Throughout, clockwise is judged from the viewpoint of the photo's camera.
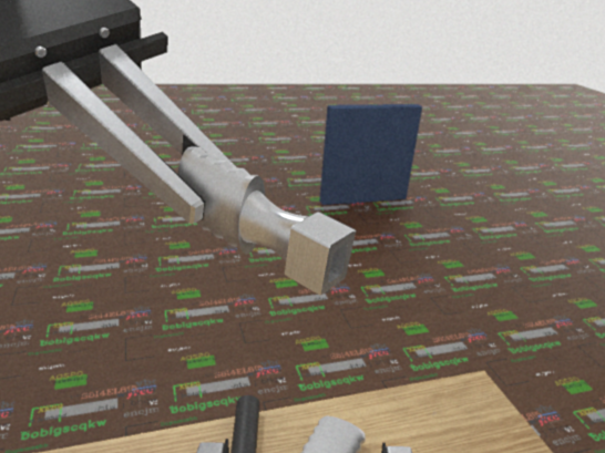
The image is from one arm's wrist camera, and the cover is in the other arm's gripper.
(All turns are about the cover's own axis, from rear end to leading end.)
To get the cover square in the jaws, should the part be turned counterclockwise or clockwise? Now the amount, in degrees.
counterclockwise, 12°

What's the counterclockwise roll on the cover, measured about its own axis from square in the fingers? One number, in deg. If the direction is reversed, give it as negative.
-12
